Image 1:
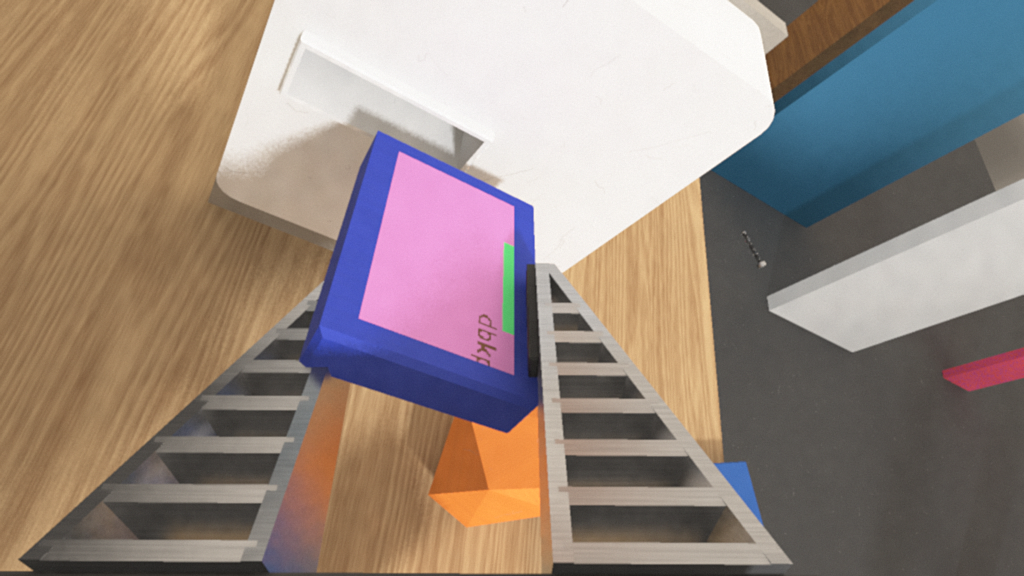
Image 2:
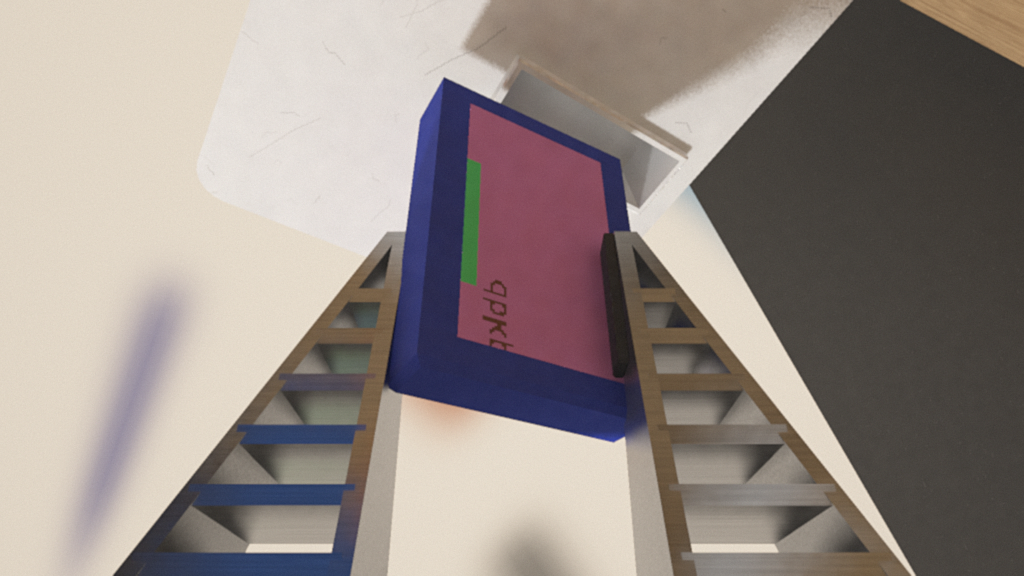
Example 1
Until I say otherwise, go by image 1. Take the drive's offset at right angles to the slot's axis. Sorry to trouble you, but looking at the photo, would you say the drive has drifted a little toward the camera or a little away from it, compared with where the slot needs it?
away

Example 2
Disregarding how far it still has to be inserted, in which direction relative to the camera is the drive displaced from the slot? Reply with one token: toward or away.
away

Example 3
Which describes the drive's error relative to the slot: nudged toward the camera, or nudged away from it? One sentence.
It's nudged away from the camera.

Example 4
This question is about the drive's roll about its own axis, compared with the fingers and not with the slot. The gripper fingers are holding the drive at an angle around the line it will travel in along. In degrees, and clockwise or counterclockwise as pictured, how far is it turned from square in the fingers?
30 degrees, clockwise

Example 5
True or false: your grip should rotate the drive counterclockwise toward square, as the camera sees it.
True

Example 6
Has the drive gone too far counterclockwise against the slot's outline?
Yes

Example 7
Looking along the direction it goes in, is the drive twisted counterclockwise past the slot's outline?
Yes.

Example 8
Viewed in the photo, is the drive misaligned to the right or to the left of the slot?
Right

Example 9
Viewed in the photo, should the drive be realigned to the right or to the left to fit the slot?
Left

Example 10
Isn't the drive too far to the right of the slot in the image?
Yes

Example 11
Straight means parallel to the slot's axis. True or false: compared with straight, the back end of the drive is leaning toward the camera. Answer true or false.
true
